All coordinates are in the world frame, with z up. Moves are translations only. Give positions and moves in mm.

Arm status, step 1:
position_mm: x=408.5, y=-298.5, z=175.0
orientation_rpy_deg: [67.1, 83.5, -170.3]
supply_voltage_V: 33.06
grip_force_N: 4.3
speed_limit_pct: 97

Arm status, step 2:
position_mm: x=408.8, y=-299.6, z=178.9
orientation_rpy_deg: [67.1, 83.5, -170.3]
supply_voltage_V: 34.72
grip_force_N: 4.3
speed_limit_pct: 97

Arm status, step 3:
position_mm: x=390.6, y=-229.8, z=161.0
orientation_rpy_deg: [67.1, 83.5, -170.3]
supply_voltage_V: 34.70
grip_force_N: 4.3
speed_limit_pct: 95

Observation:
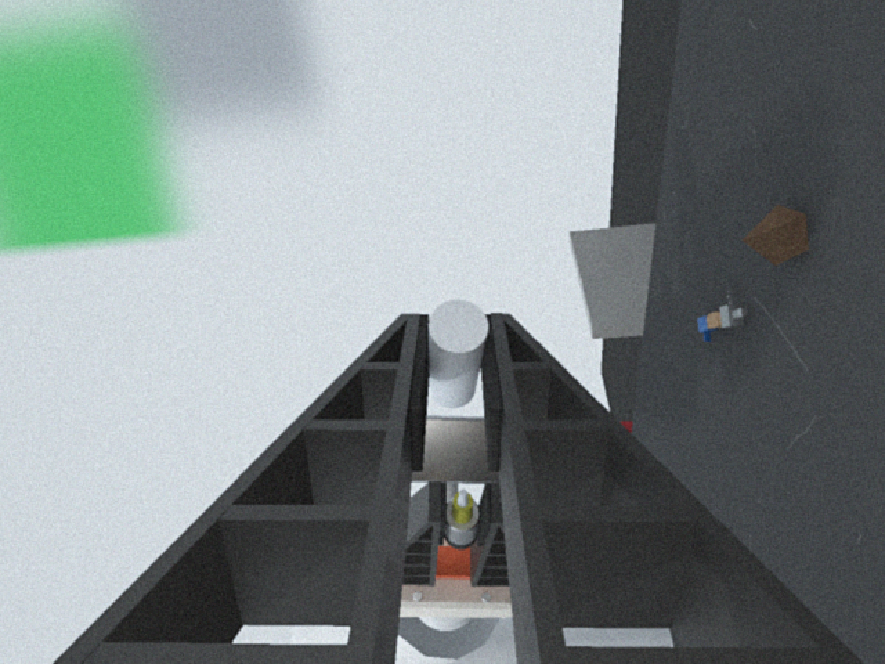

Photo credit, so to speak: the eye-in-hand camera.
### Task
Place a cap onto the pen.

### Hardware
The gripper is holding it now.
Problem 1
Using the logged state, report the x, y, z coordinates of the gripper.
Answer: x=390.6, y=-229.8, z=161.0
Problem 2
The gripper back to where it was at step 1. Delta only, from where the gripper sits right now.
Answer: x=17.9, y=-68.7, z=14.0
